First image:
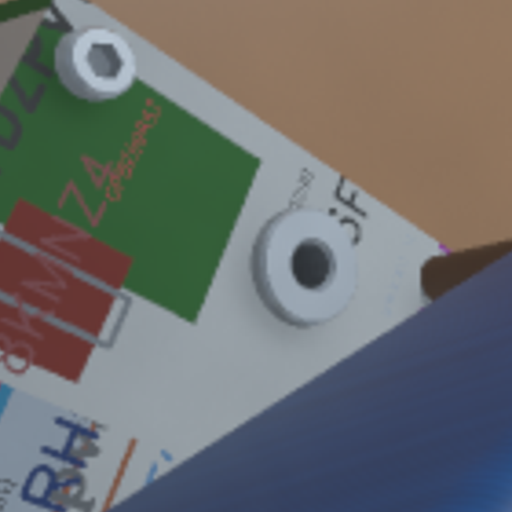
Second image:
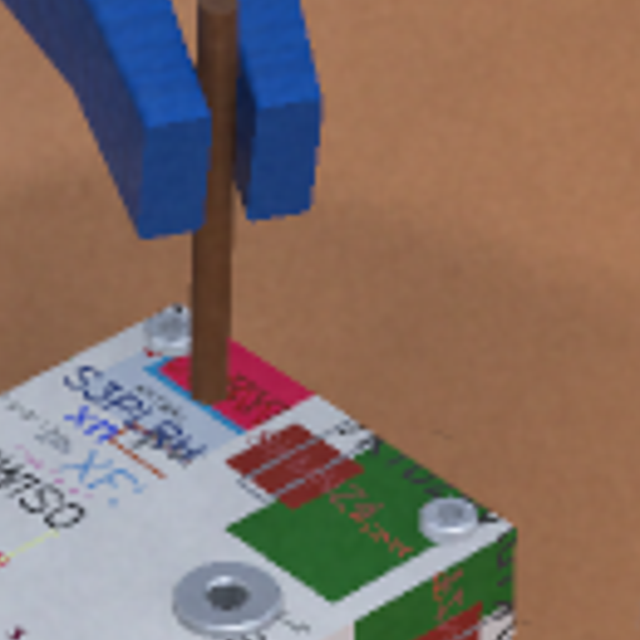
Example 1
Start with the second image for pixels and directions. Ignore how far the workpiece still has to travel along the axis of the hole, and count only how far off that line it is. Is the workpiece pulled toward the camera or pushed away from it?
pushed
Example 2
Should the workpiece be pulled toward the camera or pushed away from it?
pulled
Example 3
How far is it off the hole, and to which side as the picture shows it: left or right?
1.6 mm to the left
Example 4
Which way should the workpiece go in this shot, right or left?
It should go right.
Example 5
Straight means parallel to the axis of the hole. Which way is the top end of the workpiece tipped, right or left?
It's tipped right.
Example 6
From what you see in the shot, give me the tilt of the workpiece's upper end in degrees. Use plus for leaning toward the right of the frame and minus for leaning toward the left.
2°
